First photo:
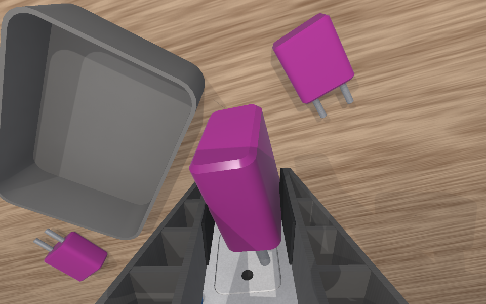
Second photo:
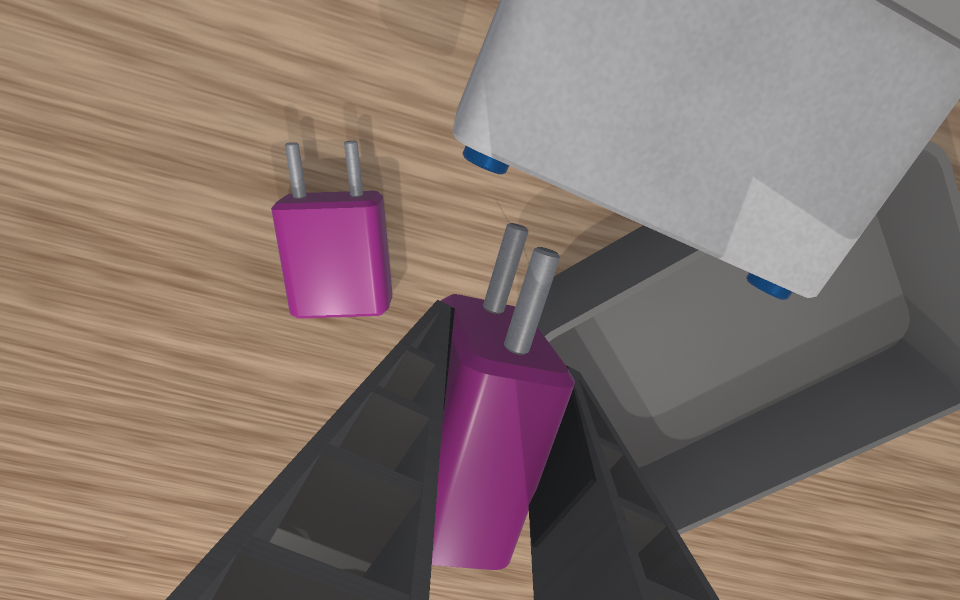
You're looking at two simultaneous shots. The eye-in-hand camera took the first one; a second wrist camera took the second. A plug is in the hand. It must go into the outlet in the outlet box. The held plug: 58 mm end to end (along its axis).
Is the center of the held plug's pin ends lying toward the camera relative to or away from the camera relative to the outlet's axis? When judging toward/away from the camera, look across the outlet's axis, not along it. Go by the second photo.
toward
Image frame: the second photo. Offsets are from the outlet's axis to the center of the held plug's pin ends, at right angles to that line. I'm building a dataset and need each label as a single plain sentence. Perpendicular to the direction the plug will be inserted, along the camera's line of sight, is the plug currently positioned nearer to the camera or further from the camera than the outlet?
It is positioned nearer to the camera.
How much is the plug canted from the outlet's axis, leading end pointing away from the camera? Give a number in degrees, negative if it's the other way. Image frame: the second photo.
2.9
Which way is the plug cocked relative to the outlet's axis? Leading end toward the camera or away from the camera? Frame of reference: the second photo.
away
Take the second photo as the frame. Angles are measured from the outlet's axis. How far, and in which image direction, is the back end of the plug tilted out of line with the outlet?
8.8° to the right
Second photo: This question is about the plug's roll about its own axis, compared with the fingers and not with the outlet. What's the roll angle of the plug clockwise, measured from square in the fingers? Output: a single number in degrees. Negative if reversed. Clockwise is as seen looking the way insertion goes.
6.3
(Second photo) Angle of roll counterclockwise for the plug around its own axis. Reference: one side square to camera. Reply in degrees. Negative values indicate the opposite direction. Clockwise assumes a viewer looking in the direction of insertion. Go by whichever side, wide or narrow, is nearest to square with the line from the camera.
-18.7
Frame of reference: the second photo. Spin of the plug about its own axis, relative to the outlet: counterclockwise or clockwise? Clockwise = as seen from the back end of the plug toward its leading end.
clockwise
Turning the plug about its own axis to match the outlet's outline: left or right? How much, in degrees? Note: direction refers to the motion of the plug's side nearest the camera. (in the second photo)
left, 7.5°
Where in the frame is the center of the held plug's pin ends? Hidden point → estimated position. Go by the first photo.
[266, 241]
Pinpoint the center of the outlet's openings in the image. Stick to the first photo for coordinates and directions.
[247, 257]
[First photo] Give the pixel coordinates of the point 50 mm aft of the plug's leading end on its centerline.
[234, 151]
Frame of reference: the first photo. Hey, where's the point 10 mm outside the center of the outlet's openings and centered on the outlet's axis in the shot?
[244, 242]
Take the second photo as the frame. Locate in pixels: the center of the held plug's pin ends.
[531, 236]
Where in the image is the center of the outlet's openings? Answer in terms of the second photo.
[611, 193]
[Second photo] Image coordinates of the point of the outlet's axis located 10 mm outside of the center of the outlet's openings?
[584, 244]
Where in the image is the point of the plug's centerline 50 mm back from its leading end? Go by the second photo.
[457, 474]
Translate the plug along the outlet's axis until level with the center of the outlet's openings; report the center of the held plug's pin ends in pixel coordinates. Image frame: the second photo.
[562, 172]
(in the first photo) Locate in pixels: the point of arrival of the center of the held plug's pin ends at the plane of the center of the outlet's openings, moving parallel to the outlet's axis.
[268, 260]
